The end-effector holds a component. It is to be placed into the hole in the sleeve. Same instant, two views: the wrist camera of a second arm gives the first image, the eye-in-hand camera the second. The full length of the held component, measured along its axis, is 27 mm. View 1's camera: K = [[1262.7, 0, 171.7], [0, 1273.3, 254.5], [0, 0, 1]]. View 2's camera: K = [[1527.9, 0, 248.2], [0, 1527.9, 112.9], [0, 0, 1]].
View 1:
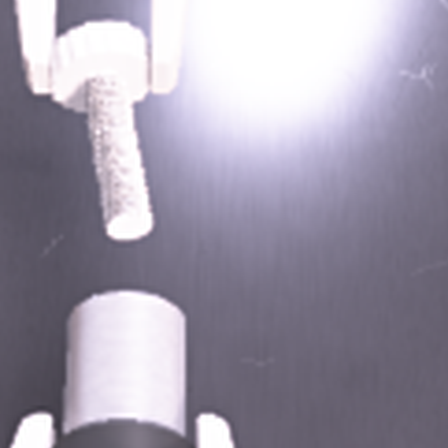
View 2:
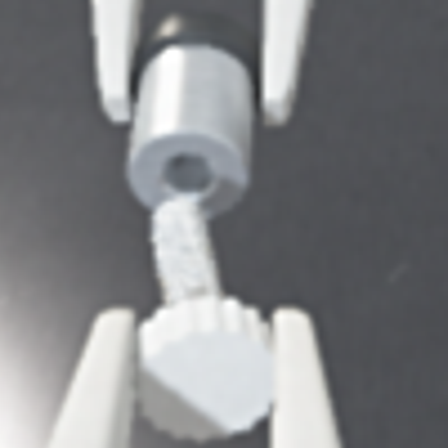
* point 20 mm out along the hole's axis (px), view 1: (130, 190)
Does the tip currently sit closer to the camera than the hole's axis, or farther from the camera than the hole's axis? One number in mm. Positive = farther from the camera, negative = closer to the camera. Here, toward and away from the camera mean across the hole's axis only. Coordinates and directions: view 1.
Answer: -3.4
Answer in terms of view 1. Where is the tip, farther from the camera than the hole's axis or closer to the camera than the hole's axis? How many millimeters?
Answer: closer, 3.4 mm
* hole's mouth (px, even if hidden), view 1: (127, 320)
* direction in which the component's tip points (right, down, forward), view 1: [0.17, 0.87, -0.46]
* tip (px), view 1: (129, 227)
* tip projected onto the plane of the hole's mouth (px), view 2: (185, 155)
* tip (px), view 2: (179, 220)
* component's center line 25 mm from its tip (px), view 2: (205, 369)
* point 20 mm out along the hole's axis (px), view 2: (176, 294)
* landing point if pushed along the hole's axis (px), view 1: (127, 306)
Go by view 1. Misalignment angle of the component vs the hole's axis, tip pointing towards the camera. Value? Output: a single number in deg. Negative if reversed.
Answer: -5
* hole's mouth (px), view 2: (188, 177)
